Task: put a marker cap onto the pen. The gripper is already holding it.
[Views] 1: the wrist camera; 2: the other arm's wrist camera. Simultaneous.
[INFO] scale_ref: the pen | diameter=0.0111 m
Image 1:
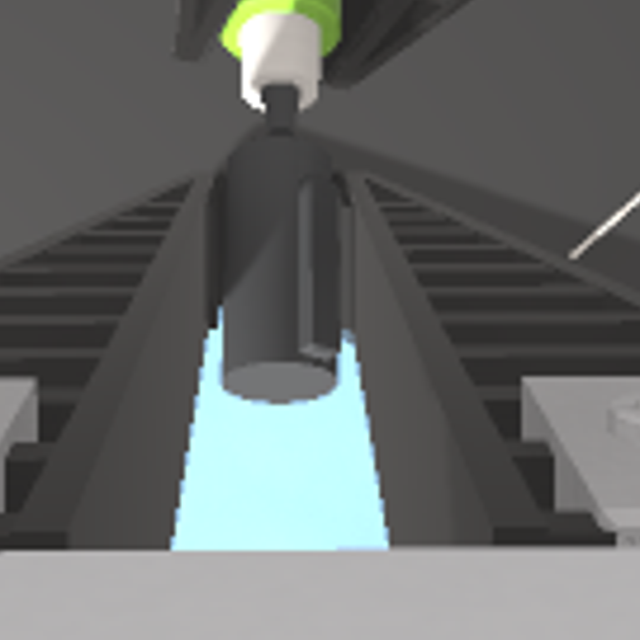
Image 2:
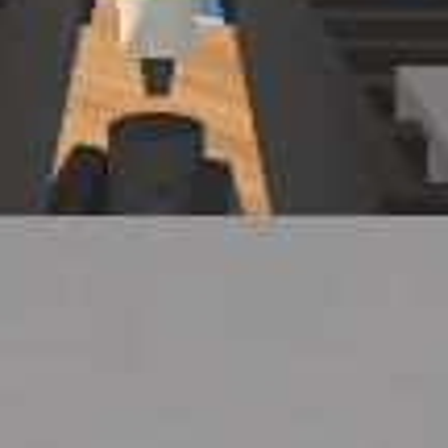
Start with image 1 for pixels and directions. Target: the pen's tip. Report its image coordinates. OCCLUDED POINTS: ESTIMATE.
(280, 133)
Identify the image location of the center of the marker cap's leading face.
(279, 162)
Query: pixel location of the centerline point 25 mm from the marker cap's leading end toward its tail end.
(279, 344)
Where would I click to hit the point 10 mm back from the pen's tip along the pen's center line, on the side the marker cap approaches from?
(280, 200)
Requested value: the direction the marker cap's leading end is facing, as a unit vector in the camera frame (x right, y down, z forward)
[-0.01, -0.84, 0.54]
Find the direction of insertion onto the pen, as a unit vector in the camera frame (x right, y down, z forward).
[-0.01, -0.85, 0.53]
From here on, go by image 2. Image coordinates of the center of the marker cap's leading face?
(156, 125)
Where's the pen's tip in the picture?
(157, 94)
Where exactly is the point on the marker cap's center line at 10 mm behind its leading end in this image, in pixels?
(156, 194)
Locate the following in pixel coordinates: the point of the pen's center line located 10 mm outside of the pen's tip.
(157, 164)
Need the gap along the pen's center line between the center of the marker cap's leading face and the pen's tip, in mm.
4 mm
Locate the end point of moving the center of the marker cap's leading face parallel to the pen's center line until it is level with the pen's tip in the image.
(156, 94)
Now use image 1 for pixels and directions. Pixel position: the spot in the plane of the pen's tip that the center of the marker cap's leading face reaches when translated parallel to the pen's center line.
(279, 133)
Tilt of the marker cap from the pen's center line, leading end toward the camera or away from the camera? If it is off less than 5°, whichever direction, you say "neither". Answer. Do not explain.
neither
